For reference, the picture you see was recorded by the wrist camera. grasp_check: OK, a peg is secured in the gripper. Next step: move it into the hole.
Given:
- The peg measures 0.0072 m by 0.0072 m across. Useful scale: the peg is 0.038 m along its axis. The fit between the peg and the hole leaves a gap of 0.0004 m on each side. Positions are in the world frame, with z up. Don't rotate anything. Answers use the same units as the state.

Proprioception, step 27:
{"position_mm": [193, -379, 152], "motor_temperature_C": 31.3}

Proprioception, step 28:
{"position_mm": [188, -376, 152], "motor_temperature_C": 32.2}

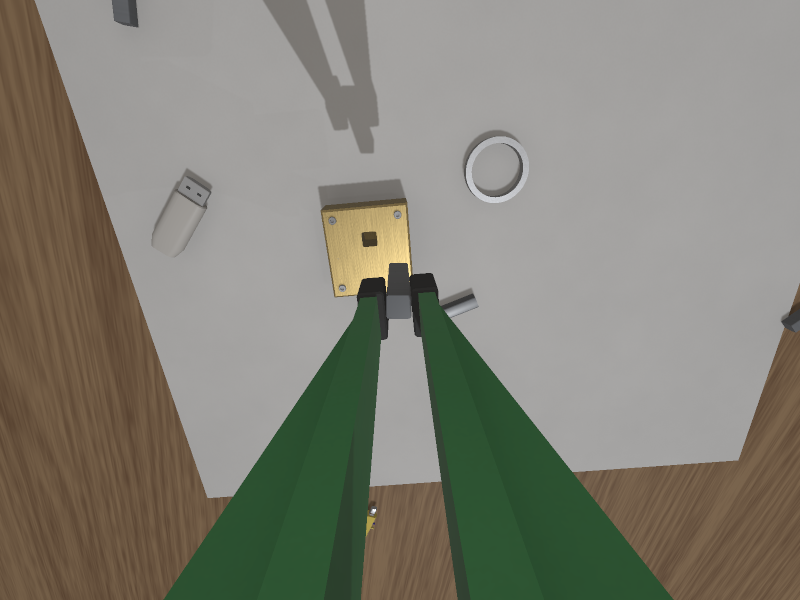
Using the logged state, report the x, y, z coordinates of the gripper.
[188, -376, 152]
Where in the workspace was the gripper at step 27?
[193, -379, 152]
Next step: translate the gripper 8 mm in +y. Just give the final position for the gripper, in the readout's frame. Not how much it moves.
[188, -368, 152]
